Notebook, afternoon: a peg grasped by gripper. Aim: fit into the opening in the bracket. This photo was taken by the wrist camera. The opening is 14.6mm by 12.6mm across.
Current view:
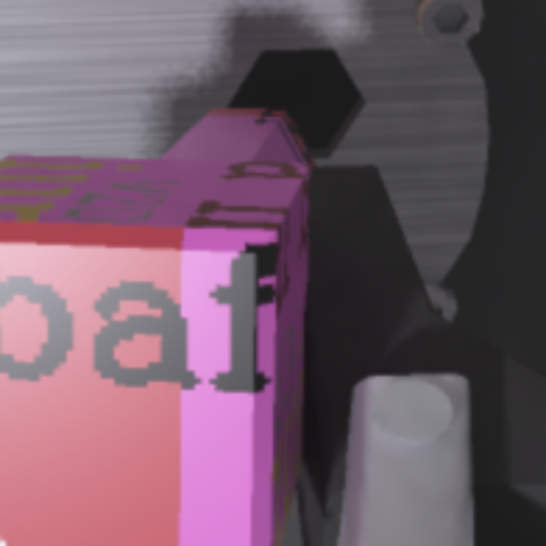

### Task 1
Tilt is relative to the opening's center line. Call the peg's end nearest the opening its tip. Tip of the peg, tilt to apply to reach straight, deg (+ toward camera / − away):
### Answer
20°
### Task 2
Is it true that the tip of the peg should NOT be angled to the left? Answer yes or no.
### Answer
no
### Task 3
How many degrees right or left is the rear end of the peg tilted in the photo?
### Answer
8° left.
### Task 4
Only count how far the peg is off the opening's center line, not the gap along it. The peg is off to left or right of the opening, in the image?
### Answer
Left
